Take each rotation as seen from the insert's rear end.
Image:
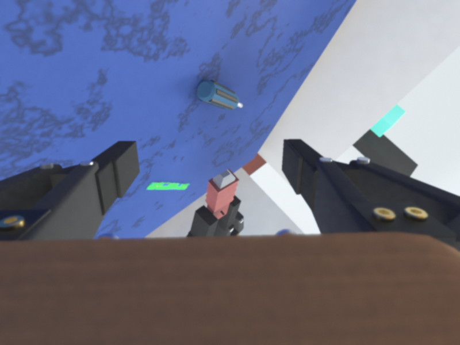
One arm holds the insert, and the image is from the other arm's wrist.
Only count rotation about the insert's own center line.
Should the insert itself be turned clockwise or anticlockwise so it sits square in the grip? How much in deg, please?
clockwise, 6.3 degrees
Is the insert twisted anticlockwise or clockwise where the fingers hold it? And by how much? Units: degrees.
anticlockwise, 6.3 degrees
